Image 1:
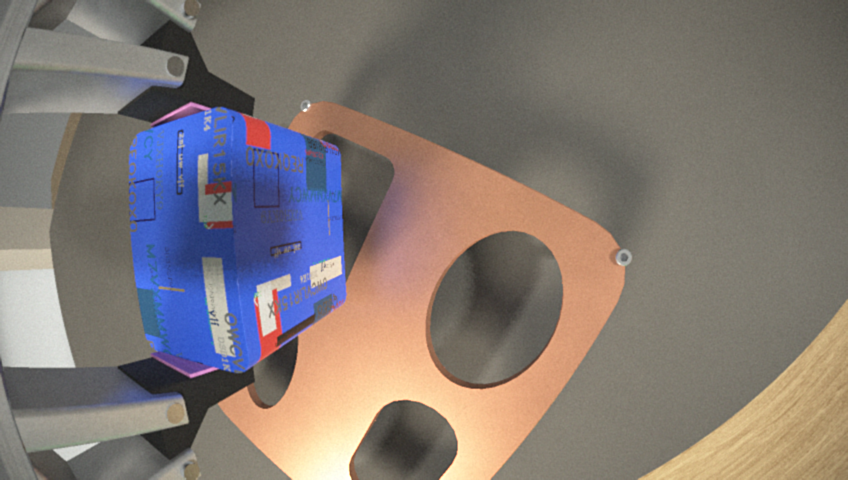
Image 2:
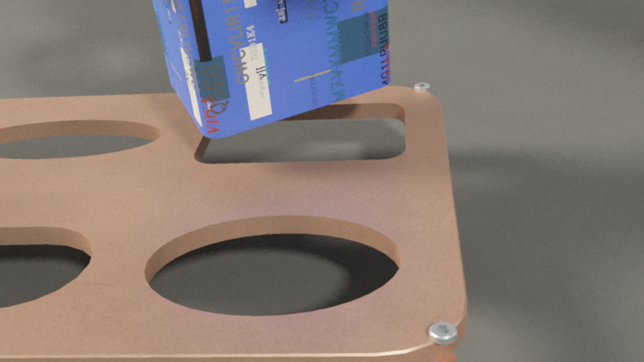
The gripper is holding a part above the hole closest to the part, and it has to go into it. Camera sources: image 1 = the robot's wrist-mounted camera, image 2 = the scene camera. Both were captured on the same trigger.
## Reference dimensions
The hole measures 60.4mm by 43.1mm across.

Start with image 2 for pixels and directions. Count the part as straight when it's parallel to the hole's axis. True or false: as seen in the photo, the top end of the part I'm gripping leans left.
True
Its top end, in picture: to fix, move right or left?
right
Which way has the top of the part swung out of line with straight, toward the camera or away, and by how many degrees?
Toward the camera, 11°
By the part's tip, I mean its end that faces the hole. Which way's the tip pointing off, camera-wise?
Away from the camera.
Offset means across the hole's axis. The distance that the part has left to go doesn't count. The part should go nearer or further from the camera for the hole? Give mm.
Further, 0.8 mm.
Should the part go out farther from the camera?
Yes
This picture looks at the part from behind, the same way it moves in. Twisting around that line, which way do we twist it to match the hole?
Clockwise.
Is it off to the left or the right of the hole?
left
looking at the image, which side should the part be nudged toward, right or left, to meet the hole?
right
